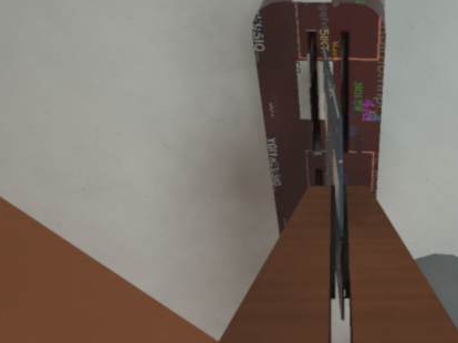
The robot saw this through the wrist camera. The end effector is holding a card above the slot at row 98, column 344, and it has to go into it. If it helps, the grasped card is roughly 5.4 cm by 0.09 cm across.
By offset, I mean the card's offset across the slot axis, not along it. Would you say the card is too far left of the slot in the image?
Yes
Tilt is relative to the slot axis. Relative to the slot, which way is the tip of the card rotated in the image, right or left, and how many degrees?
Left, 5 degrees
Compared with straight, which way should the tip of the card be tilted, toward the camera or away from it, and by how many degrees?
Toward the camera, 15°
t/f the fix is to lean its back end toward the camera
false
